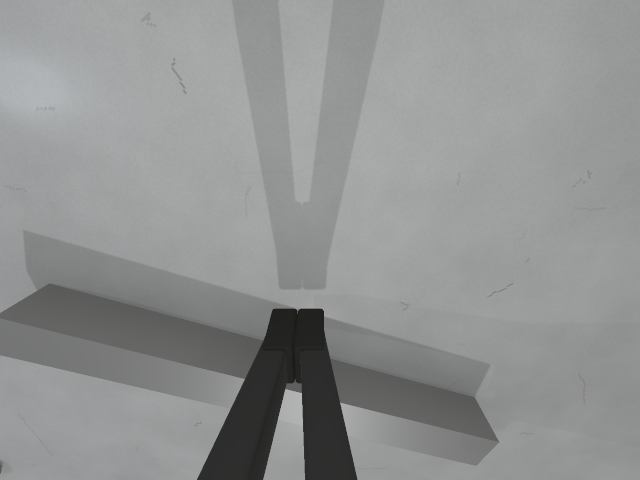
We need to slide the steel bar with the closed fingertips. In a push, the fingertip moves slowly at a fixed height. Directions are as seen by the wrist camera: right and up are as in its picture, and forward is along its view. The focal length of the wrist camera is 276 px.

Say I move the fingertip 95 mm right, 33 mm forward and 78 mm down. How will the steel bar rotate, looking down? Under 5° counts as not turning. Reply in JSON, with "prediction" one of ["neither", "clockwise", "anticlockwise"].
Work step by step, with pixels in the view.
The push goes from (298, 325) to (484, 453).
In the view, it goes mostly right.
The center of mass is at (274, 379). Projected to the push's height, it's at (273, 385).
The push's line passes above the center of mass.
Pushing right, above the center of mass, turns it clockwise.
Answer: {"prediction": "clockwise"}
